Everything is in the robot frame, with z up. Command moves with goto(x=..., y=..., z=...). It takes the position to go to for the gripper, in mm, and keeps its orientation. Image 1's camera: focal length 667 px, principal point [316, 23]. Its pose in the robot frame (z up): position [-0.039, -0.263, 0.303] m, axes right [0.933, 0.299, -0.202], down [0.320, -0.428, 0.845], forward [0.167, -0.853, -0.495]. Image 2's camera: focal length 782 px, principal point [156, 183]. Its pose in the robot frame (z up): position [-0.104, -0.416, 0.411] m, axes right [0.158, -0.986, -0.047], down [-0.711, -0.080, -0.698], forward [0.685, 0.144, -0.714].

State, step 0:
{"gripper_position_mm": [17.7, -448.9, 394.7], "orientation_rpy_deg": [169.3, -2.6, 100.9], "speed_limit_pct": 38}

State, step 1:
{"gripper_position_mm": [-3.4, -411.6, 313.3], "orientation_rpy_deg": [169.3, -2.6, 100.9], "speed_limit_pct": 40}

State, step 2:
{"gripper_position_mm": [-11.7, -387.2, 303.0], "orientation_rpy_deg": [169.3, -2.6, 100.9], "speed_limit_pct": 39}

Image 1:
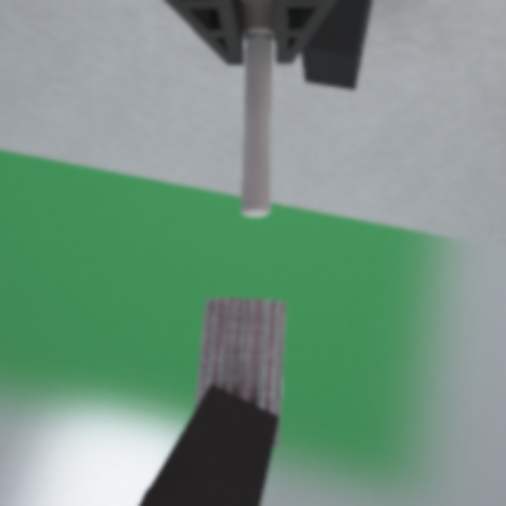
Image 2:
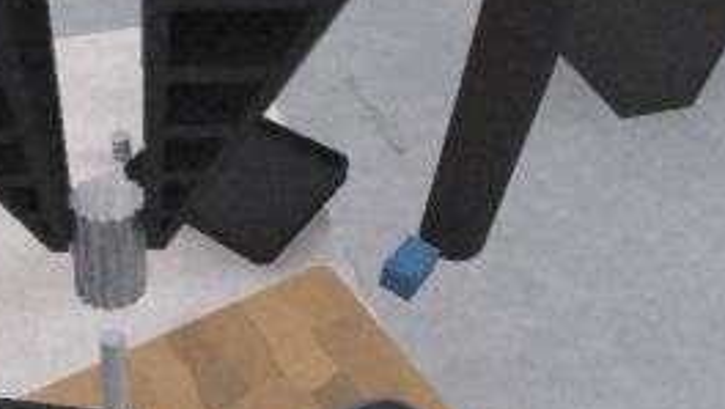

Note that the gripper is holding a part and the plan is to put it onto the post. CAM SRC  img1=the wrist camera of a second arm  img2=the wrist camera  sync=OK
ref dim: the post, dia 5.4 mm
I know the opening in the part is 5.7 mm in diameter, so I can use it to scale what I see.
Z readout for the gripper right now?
303.0
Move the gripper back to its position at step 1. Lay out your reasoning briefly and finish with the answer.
Now at [-11.7, -387.2, 303.0]
Move by [8.3, -24.4, 10.3]
x: -11.7 + 8.3 = -3.4
y: -387.2 - 24.4 = -411.6
z: 303.0 + 10.3 = 313.3
Answer: goto(x=-3.4, y=-411.6, z=313.3)
